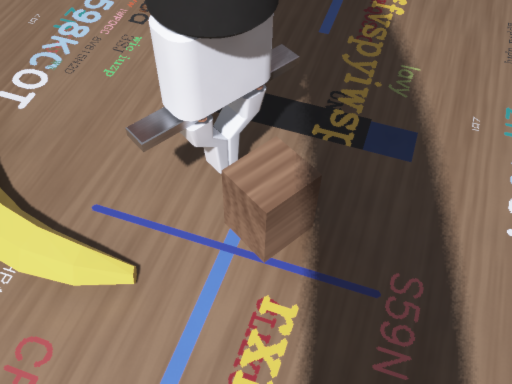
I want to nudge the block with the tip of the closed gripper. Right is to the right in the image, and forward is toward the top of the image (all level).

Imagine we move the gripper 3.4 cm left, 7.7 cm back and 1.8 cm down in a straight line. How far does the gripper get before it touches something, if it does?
About 3.6 cm
